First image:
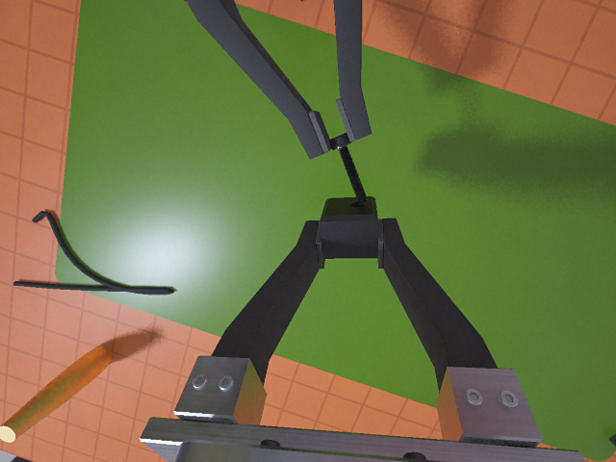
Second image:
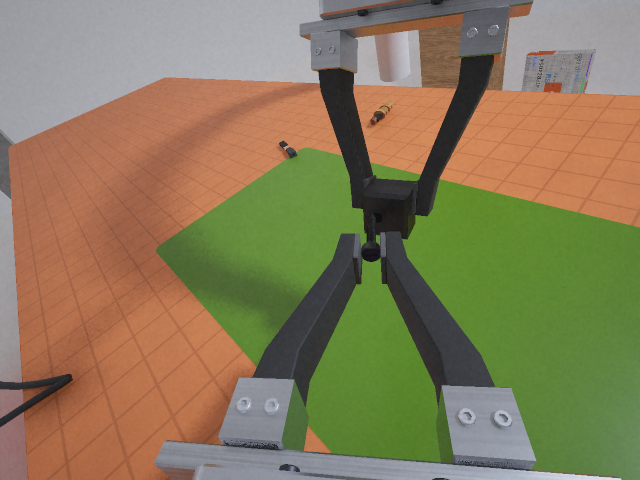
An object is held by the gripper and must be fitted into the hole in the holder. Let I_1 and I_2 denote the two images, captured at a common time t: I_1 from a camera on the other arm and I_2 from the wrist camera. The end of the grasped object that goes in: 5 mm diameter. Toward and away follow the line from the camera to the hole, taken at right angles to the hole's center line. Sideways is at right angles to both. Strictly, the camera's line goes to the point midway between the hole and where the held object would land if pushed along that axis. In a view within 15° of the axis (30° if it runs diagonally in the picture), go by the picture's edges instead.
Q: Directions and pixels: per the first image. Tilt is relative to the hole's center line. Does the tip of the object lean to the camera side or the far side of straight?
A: It leans to the camera side, by 5°.
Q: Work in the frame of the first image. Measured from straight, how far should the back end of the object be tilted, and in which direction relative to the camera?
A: 5°, toward the camera
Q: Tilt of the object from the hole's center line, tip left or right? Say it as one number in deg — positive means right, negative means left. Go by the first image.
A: 18
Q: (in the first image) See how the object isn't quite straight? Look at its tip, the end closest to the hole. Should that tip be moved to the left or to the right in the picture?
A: Left
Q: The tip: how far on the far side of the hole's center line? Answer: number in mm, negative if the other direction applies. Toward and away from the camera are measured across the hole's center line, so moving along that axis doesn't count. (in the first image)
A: 0
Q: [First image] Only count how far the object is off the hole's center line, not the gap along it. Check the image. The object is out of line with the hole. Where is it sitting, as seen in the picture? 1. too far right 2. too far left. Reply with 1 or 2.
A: 1
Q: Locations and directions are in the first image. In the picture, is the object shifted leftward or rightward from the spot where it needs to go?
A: It's shifted rightward.
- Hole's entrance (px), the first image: (357, 204)
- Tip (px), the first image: (363, 202)
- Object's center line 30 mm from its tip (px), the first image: (340, 142)
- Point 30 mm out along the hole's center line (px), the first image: (355, 140)
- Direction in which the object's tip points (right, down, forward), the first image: [0.39, 0.88, 0.28]
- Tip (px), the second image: (371, 217)
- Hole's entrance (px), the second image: (377, 217)
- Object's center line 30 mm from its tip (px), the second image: (371, 251)
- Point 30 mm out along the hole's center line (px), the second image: (357, 246)
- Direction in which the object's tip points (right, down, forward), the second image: [0.11, -0.61, 0.78]
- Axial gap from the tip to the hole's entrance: 1 mm
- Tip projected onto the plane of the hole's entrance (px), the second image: (372, 216)
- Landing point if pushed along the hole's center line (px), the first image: (363, 204)
